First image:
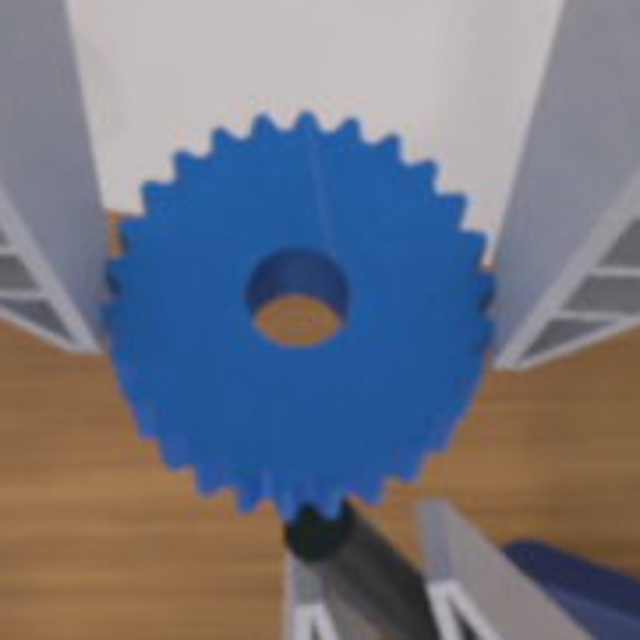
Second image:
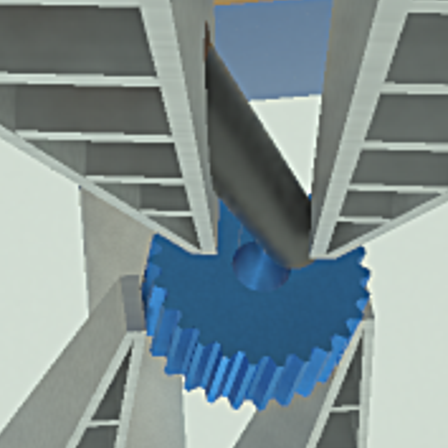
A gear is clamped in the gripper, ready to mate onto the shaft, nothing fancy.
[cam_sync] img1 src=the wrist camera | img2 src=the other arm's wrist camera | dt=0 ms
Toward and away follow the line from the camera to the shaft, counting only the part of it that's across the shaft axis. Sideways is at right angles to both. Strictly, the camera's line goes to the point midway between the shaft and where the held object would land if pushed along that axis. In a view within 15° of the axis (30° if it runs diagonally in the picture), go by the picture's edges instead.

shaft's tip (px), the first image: (318, 525)
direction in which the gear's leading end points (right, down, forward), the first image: [0.07, 0.21, 0.98]
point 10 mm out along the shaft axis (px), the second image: (308, 255)
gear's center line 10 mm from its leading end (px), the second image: (249, 297)
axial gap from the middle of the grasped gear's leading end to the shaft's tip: 30 mm
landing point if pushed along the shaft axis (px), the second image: (214, 212)
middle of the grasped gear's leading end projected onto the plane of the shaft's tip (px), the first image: (409, 466)
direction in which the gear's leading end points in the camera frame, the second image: [0.13, -0.48, -0.87]
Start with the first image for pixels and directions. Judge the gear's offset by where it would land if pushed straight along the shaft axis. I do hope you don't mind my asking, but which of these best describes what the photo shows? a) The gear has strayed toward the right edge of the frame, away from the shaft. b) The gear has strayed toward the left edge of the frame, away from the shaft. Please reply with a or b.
a
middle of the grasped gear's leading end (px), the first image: (295, 341)
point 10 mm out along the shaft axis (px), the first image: (280, 489)
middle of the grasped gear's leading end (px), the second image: (261, 266)
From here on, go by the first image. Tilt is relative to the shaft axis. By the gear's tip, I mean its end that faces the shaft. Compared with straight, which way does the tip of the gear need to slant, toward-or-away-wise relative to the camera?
Toward the camera
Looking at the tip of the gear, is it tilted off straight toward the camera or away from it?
Away
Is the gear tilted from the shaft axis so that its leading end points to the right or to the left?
left
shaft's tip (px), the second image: (294, 237)
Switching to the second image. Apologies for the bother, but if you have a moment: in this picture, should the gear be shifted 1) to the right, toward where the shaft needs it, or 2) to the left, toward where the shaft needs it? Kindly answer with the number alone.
1
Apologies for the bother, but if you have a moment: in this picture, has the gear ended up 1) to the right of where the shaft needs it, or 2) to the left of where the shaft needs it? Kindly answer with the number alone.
2
